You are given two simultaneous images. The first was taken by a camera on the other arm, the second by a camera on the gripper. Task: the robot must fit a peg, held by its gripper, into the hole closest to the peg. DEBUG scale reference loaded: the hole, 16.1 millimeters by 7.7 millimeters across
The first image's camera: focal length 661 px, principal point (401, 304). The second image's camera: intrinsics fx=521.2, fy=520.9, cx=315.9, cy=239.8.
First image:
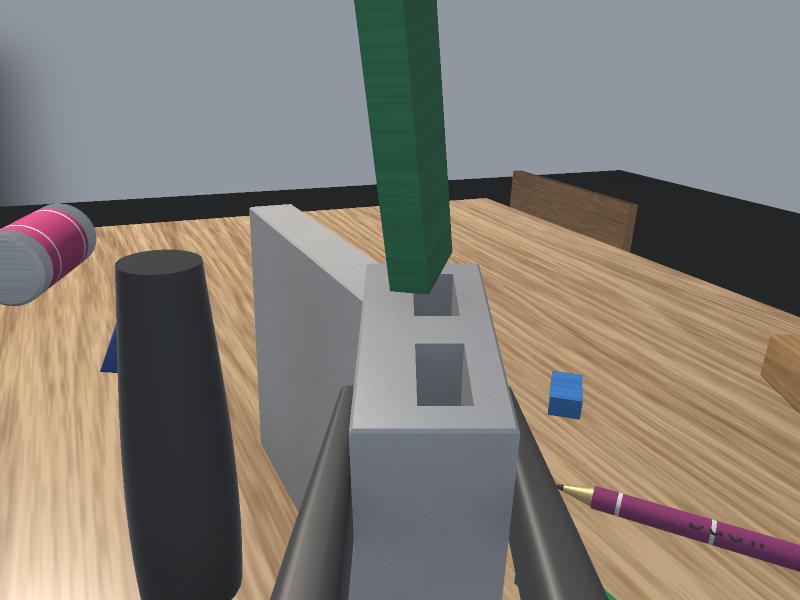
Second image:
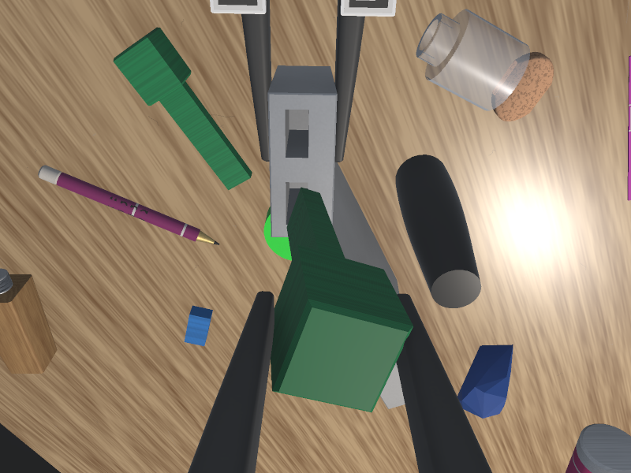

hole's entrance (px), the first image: (434, 293)
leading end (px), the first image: (422, 270)
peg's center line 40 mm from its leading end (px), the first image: (400, 31)
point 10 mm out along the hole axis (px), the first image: (436, 242)
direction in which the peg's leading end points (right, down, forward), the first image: [0.10, 0.84, 0.53]
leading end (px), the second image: (303, 210)
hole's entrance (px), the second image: (296, 204)
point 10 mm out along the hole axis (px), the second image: (296, 215)
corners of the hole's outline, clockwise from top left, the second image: (285, 182), (308, 182), (307, 225), (286, 224)
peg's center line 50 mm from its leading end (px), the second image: (320, 275)
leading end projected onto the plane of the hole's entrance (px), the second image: (303, 205)
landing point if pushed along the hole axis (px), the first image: (422, 292)
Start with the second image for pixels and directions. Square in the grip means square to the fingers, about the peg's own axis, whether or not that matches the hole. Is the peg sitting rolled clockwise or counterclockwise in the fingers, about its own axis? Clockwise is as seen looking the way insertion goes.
clockwise
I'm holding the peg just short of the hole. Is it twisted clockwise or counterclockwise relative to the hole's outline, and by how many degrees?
Clockwise, 18.8 degrees.
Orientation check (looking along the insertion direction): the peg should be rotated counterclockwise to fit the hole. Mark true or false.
True
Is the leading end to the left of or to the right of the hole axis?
right
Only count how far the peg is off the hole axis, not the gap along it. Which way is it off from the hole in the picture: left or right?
Right
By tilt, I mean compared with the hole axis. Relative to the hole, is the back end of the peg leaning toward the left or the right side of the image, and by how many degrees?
Toward the right side, 5.4 degrees
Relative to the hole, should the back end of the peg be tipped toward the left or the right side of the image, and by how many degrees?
Toward the left side, 5.4 degrees
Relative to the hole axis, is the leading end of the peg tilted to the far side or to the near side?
far side
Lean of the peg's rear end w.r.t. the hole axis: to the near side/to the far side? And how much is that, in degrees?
near side, 3.8°
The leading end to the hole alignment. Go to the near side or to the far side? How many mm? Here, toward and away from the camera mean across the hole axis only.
near side, 0.4 mm
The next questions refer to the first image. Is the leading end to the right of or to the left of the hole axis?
left
